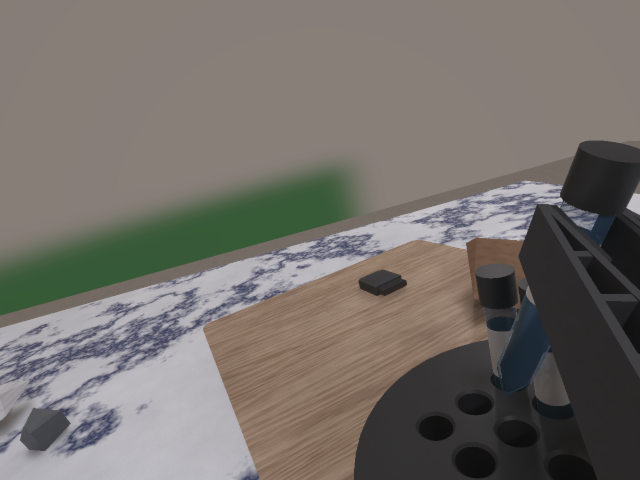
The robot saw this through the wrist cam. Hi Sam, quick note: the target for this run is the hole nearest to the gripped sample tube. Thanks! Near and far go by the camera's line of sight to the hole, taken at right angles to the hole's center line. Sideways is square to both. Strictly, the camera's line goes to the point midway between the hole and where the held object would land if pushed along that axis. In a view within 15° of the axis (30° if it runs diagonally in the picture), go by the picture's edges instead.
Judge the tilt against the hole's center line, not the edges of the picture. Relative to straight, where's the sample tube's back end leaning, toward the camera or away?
It's leaning toward the camera.
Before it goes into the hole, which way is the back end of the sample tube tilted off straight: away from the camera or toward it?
The back end is tilted 14° toward the camera.
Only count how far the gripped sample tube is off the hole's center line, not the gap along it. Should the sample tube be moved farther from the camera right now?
No
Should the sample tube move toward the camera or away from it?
toward
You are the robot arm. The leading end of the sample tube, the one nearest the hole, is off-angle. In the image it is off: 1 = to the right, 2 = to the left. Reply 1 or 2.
2
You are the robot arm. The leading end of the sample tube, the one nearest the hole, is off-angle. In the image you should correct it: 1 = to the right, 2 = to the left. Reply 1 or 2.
1
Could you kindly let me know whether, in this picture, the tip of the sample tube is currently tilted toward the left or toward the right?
The tip is tilted toward the left.
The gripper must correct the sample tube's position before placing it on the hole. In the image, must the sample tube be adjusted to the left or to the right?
To the right
